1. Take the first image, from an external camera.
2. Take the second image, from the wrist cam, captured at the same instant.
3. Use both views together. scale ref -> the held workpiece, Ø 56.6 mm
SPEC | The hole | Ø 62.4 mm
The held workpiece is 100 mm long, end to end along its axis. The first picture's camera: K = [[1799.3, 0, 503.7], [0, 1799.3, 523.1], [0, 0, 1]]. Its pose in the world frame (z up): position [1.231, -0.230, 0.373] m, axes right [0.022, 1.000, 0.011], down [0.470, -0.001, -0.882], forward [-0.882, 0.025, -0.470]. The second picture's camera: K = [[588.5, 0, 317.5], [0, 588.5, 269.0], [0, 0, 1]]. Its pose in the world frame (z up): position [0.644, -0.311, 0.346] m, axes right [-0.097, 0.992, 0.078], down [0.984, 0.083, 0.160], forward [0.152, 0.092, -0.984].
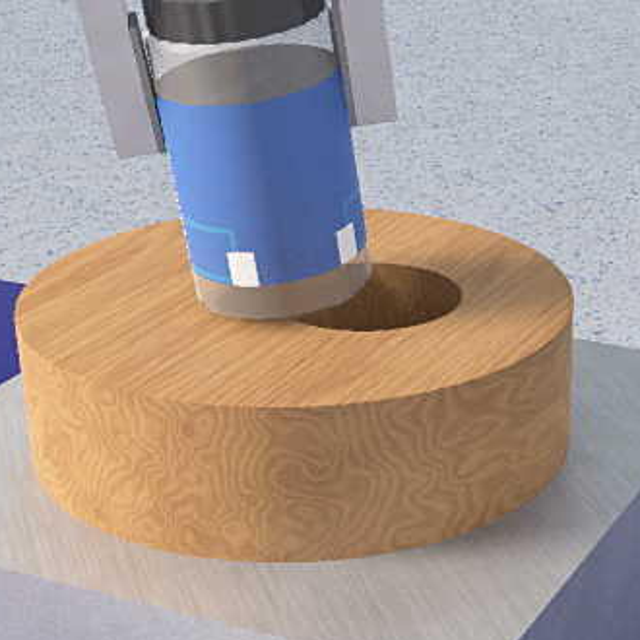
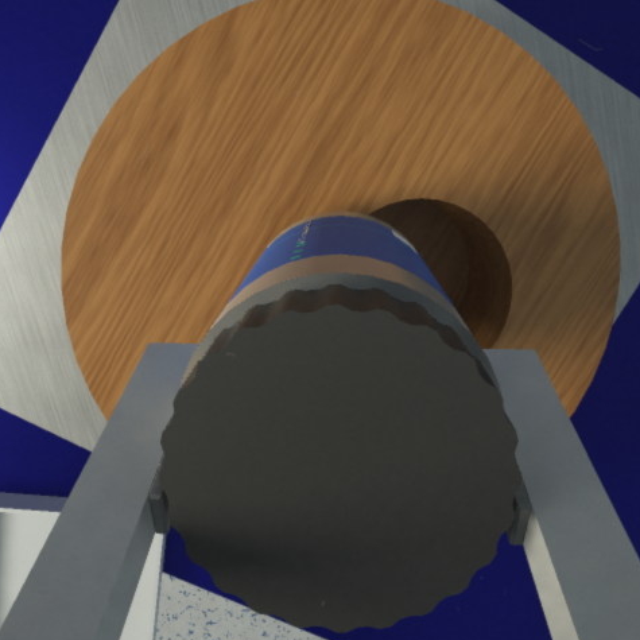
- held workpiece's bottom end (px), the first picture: (285, 285)
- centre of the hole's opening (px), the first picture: (367, 295)
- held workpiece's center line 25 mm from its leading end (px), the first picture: (272, 213)
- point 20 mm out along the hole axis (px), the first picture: (365, 236)
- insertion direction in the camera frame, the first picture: [-0.01, 0.88, 0.47]
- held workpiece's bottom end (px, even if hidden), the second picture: (340, 300)
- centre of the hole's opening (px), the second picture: (419, 294)
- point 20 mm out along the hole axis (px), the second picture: (436, 308)
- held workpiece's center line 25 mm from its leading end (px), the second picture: (339, 324)
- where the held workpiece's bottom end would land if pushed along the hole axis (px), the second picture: (338, 297)
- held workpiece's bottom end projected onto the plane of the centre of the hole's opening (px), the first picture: (286, 298)

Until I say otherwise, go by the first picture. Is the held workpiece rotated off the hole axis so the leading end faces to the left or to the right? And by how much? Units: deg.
7° right

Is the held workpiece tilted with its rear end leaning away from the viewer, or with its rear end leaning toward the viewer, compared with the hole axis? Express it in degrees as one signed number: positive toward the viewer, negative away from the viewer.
3
